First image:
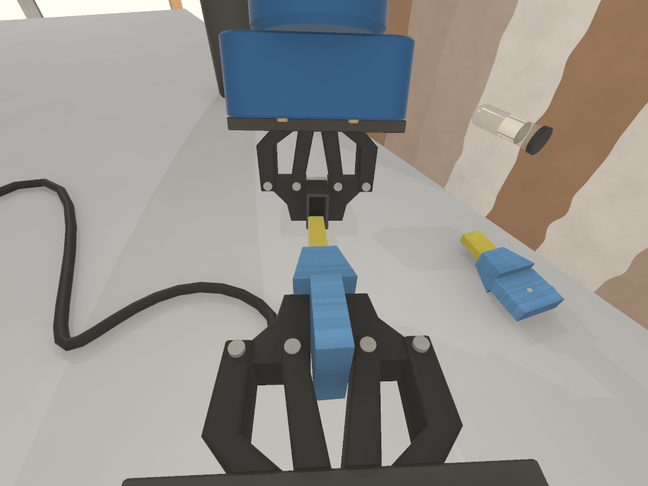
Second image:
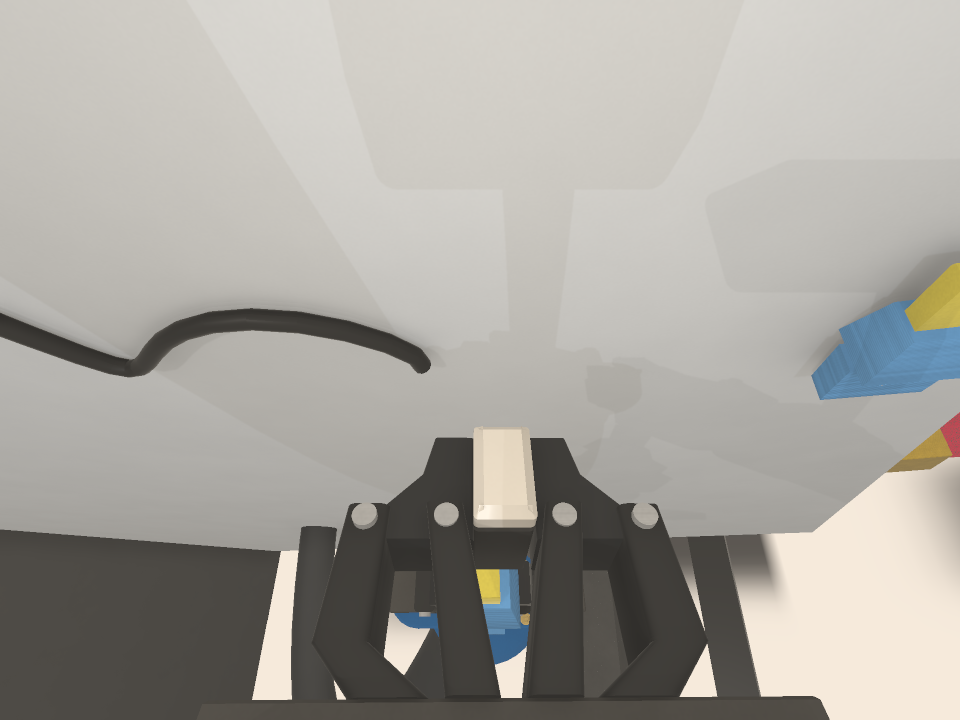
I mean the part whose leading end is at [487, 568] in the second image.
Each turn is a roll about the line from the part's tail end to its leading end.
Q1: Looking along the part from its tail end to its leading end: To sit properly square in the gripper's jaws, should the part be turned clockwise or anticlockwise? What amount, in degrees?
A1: 0°

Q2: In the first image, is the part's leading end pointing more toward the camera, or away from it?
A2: away
